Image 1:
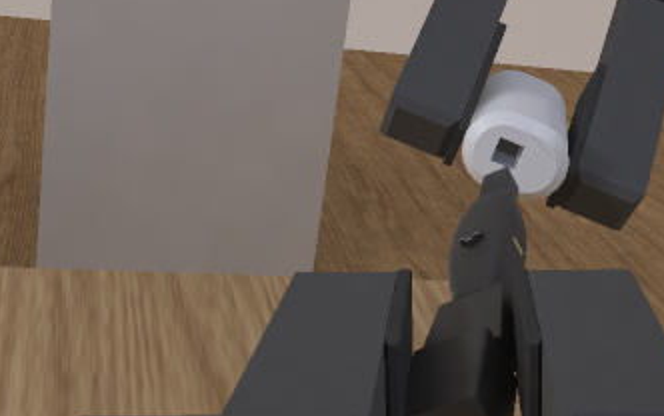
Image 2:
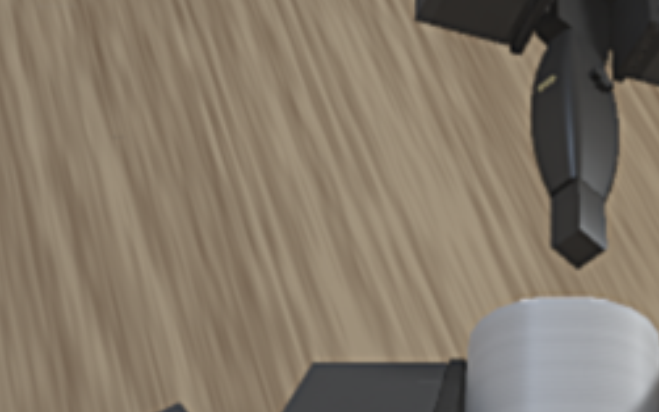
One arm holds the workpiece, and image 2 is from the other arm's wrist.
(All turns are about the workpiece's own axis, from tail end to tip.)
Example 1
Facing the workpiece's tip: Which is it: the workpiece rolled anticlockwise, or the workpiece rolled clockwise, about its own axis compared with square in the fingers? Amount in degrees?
clockwise, 26°

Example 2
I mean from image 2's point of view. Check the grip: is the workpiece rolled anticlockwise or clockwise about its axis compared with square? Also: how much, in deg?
clockwise, 26°

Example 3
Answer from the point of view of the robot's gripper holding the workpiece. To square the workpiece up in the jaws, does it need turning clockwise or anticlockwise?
clockwise
